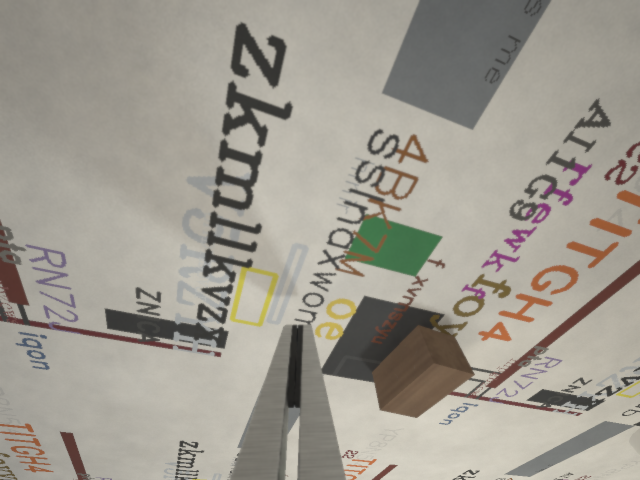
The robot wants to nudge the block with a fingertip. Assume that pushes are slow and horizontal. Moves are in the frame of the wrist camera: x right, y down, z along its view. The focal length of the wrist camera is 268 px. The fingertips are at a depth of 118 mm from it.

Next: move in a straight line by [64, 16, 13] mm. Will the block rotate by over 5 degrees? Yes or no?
Yes

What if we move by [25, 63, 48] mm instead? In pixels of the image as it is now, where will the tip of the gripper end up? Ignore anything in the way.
[344, 403]

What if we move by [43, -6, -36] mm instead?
[430, 344]

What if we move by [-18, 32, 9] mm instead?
[262, 388]

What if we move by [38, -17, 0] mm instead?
[385, 288]

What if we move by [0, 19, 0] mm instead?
[298, 370]

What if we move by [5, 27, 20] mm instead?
[311, 367]
